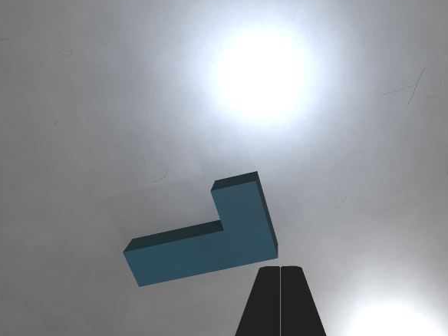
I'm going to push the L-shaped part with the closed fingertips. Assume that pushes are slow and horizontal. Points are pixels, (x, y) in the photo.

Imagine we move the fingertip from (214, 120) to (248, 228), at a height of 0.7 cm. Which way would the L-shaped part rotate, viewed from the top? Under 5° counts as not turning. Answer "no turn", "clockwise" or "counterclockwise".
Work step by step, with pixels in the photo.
In the photo, it goes mostly down.
The center of mass is at (211, 237).
The push's line passes right of the center of mass.
Pushing down, right of the center of mass, turns it clockwise.
Answer: clockwise
